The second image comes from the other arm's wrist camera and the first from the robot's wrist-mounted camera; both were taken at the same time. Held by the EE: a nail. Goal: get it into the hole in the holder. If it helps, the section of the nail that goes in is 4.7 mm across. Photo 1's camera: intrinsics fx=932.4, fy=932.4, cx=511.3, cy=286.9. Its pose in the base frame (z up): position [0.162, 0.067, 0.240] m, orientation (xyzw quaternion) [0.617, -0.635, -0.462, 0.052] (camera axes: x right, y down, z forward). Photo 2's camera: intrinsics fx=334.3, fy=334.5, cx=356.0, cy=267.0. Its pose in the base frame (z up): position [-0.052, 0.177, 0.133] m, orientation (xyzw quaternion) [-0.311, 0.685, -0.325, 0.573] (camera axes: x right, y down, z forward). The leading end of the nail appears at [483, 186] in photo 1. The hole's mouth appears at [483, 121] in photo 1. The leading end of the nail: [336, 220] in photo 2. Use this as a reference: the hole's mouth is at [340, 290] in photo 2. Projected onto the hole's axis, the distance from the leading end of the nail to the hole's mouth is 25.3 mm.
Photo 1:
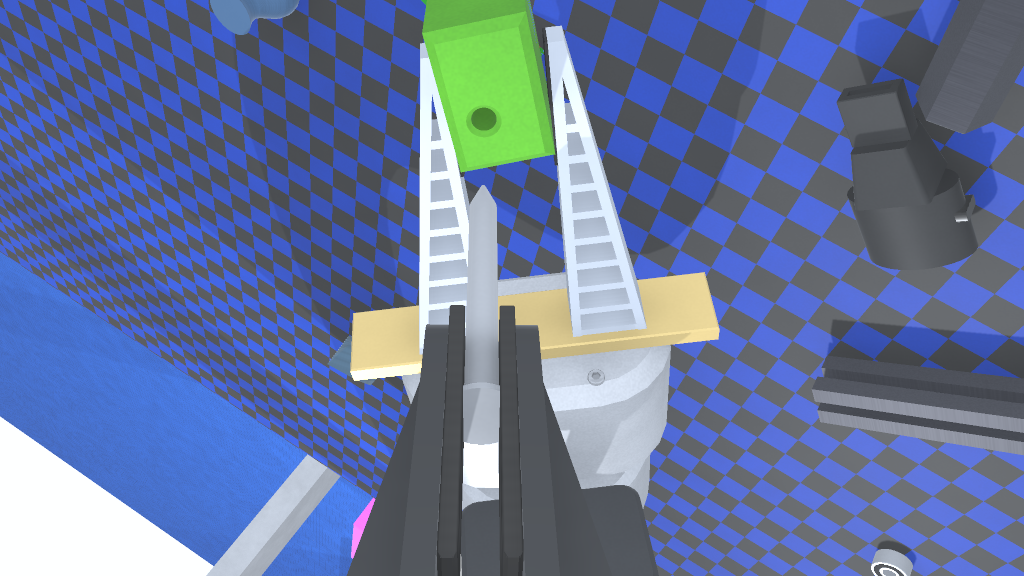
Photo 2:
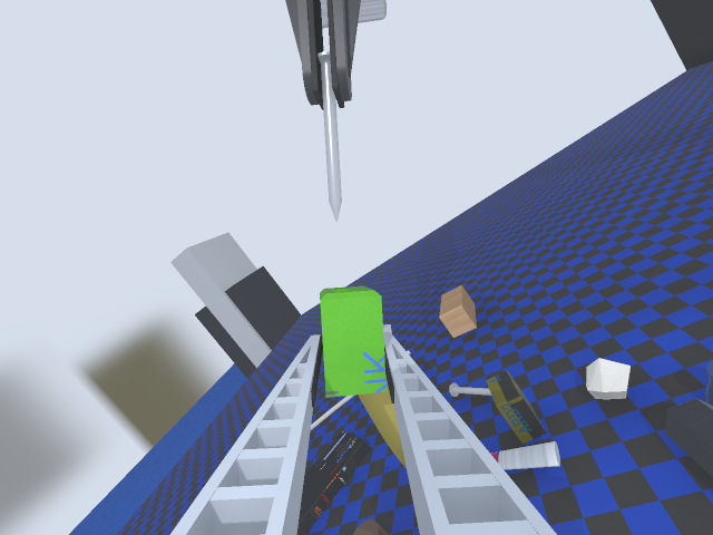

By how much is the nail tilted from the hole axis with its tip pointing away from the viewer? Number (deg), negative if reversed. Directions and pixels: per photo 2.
0.0
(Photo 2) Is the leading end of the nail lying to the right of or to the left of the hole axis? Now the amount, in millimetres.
0.0 mm
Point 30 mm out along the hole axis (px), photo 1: [483, 200]
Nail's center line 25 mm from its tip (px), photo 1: [482, 267]
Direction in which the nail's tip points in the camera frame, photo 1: [-0.02, -0.60, 0.80]
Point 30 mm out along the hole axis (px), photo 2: [335, 208]
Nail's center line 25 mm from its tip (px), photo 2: [332, 152]
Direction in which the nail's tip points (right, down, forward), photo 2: [0.06, 1.00, 0.00]
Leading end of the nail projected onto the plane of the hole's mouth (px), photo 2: [340, 290]
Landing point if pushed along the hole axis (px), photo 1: [483, 121]
